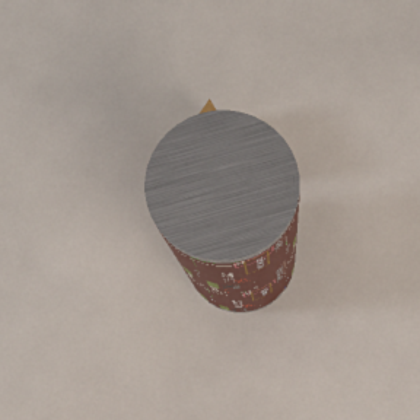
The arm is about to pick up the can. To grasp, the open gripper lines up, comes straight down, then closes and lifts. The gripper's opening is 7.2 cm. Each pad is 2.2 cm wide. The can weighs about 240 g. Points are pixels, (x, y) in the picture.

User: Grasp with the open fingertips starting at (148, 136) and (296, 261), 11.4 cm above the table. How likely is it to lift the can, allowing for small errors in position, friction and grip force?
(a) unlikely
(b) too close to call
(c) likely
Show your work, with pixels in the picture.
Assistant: Way in: clear.
The fingers overlap it by 2.0 cm from their tips.
Width at the pads: 5.2 cm
Once gripped, the pads press on it head-on.
Weight: about 240 g
Center of mass: (233, 229), 0.1 cm horizontally from the middle of where it's gripped
The pads can hold that.
Answer: c
